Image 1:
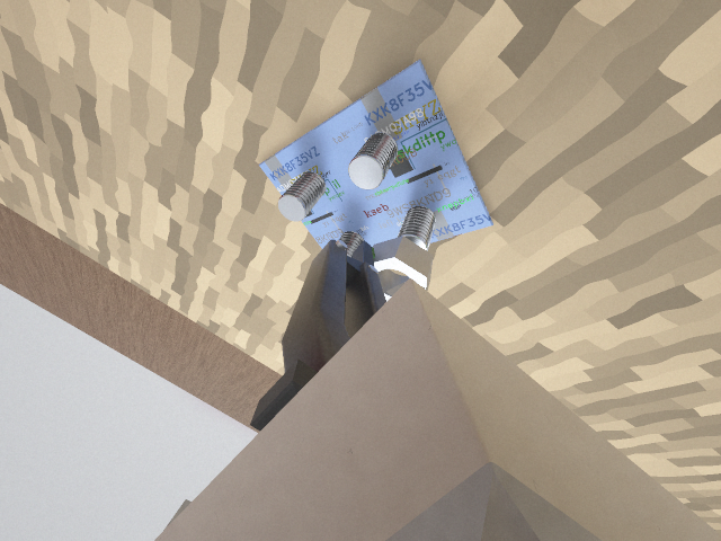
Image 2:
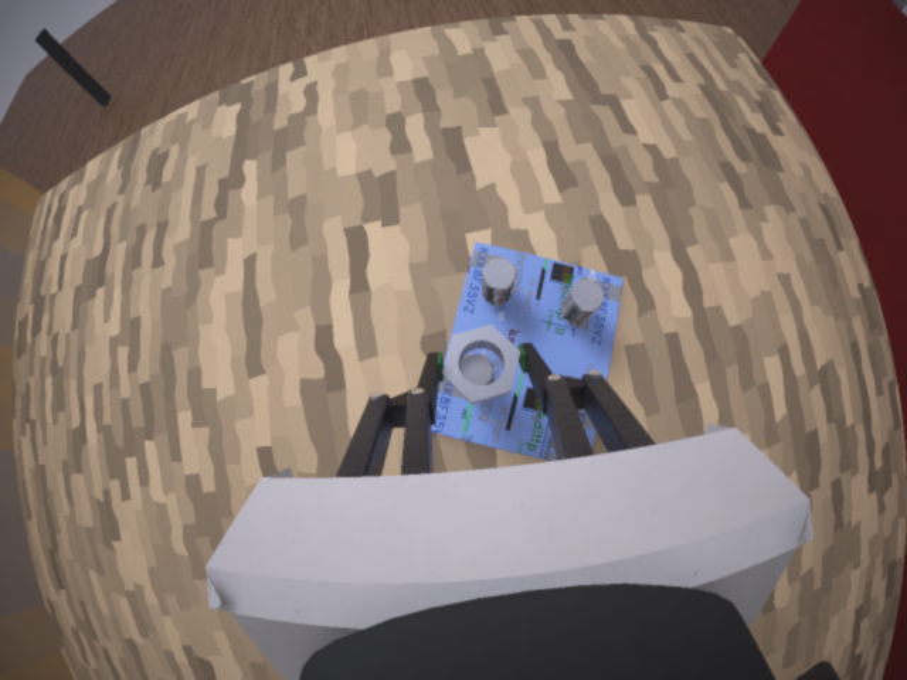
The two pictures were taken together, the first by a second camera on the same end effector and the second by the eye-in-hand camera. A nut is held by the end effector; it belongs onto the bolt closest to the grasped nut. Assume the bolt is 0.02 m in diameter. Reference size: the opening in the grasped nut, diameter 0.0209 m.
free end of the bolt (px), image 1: (410, 248)
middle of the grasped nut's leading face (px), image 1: (402, 262)
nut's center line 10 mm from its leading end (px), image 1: (397, 274)
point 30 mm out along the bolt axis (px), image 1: (399, 284)
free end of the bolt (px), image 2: (475, 371)
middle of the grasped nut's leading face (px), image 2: (481, 369)
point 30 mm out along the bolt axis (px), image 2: (475, 363)
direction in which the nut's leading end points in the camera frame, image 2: [0.06, 0.24, 0.97]
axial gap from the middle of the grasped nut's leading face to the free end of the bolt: 15.7 mm
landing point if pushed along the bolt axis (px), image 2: (481, 372)
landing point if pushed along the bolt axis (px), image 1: (408, 244)

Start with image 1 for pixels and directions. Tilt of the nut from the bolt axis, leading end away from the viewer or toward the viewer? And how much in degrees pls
2° toward

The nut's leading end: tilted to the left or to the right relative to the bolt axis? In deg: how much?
1° right

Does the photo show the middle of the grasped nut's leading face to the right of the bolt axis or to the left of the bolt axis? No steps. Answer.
left

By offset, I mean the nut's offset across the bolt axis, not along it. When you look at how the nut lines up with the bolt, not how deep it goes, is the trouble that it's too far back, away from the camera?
No

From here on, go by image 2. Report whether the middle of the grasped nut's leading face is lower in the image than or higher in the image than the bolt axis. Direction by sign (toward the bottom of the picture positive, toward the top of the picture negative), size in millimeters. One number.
0.8
